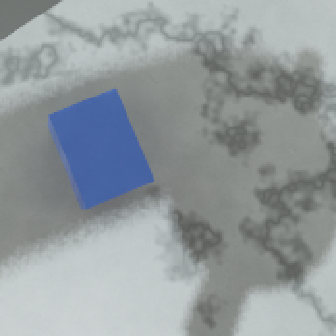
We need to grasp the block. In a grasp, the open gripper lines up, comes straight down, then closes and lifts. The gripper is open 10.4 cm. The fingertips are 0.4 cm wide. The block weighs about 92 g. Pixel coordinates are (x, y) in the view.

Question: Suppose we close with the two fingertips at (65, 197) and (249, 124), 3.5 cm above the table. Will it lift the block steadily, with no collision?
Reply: No.
